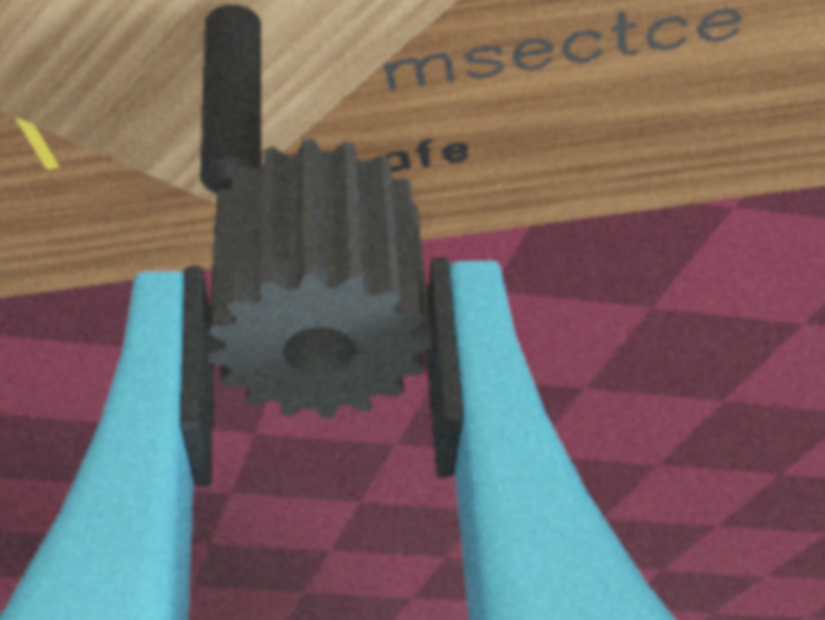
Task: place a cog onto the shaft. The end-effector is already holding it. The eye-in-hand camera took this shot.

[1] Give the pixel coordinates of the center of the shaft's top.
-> [230, 188]

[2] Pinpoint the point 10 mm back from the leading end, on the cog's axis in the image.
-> [317, 282]

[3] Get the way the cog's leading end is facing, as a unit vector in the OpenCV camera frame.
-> [-0.02, -0.74, 0.67]

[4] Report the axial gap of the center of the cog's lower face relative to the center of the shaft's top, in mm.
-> 4.1

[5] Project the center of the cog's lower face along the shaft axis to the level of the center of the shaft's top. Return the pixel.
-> [315, 186]

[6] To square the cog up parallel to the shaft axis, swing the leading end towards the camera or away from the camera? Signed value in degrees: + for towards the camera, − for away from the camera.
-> 9

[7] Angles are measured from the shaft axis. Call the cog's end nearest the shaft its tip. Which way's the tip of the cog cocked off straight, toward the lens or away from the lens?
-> Away

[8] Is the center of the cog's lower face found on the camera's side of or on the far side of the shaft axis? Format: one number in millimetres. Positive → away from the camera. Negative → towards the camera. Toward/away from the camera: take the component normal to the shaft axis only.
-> -0.4

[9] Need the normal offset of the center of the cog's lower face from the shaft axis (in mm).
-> 9.4
